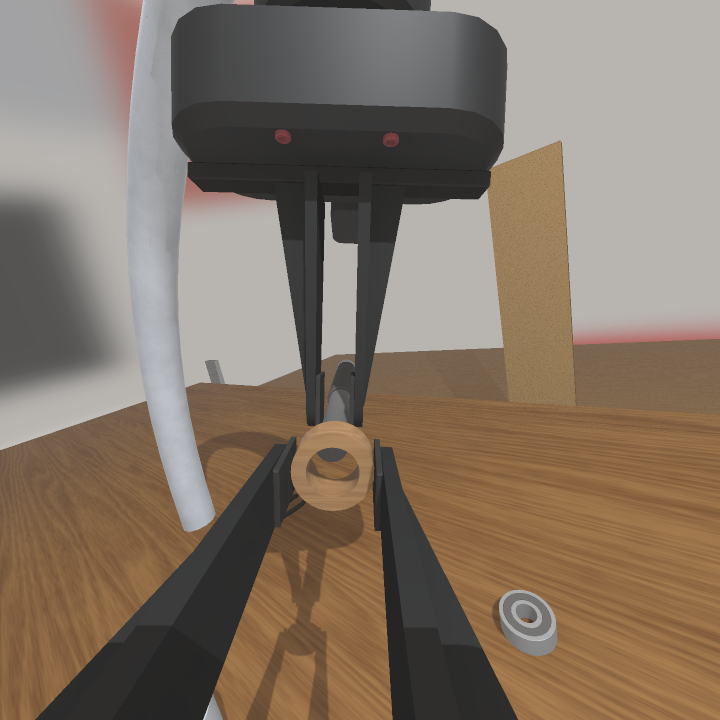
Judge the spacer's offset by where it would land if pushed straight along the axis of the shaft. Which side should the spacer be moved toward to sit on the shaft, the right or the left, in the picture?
left
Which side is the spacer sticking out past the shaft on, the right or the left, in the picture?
right
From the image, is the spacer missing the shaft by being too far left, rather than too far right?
No
